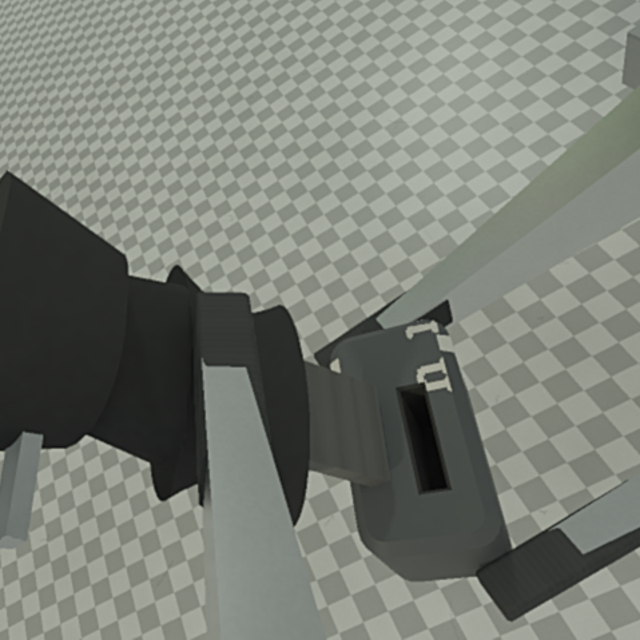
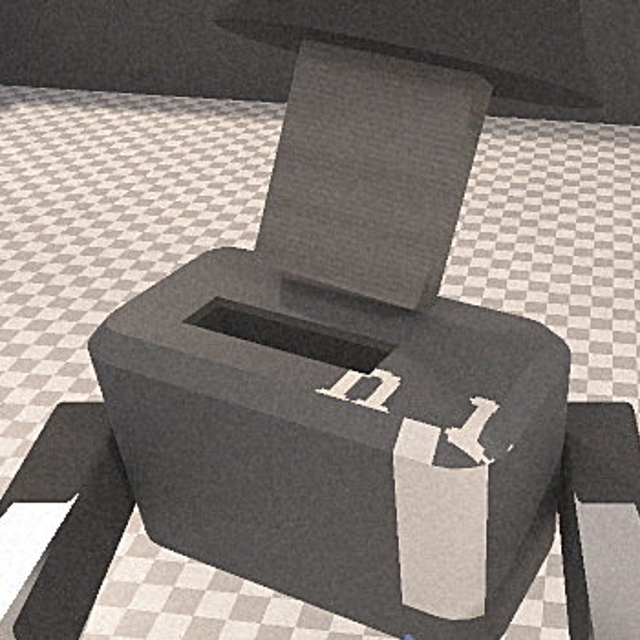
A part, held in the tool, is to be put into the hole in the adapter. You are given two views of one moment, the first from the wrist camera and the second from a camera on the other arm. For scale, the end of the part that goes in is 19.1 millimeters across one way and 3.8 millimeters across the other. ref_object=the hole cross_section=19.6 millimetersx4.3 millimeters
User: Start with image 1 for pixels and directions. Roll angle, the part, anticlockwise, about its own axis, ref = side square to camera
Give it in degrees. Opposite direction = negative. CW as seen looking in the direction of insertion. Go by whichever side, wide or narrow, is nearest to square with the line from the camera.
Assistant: +32.0
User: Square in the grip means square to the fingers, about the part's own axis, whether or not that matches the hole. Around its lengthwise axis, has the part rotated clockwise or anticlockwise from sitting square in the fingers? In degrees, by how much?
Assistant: 3.4° clockwise
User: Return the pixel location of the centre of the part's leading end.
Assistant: [375, 435]
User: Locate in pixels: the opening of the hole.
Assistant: [422, 435]
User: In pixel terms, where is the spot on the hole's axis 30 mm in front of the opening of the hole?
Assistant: [384, 367]
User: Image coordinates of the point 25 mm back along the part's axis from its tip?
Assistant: [267, 401]
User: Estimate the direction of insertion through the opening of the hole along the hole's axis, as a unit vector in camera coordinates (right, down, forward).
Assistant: [0.48, 0.47, 0.74]
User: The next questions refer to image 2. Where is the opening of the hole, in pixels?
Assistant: [288, 333]
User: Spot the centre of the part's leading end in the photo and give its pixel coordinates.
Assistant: [341, 287]
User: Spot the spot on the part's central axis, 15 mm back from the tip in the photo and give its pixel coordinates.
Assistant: [378, 134]
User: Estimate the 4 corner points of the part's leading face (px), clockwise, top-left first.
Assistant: [256, 262], [276, 266], [428, 312], [412, 310]
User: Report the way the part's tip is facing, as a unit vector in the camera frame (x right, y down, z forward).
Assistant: [-0.27, 0.95, 0.17]
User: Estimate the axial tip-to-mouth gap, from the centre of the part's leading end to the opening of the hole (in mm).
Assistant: 1.4
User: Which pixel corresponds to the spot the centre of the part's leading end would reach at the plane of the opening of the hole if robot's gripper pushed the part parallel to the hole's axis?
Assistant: [342, 299]
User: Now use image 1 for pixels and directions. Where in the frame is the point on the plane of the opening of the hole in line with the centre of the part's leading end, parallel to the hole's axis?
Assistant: [377, 437]
